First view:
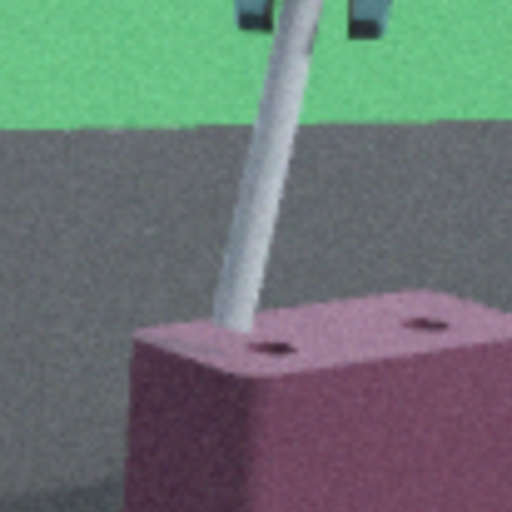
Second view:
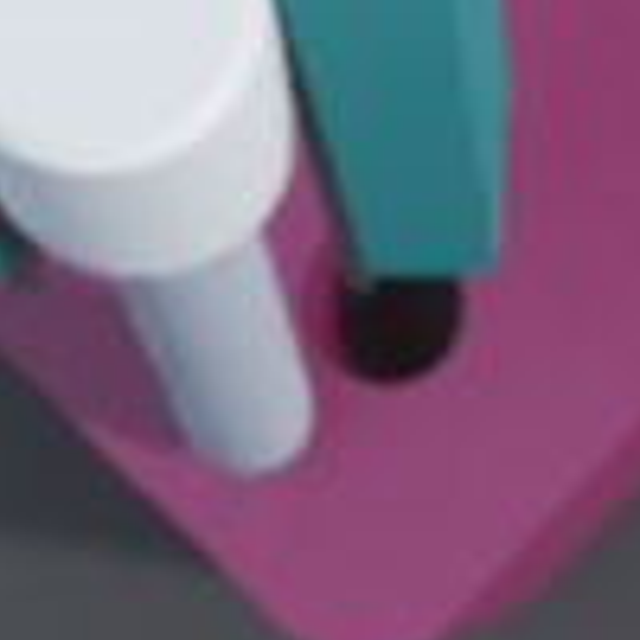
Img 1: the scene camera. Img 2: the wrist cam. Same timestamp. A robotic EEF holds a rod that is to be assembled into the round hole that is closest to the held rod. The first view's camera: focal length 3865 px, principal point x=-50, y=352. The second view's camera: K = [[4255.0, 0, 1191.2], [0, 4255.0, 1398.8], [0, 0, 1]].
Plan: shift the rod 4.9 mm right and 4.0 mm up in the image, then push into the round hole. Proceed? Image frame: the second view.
No. Swing the rod's tail end 8 degrees left and 12 degrees down in the image, pivoting on its tip. Then make that move, and push it straight in.
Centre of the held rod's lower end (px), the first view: x=229, y=328
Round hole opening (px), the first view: x=271, y=348
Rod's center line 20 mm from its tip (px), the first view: x=265, y=168
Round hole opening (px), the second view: x=383, y=302
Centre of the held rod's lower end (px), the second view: x=246, y=407
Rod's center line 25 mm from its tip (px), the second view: x=191, y=265
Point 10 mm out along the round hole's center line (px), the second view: x=333, y=303
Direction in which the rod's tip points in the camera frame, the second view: [-0.15, -0.04, 0.99]
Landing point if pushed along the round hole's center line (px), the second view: x=263, y=405
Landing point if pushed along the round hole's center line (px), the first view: x=228, y=353
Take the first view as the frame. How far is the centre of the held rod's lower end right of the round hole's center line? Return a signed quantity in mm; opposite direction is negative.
-5.2
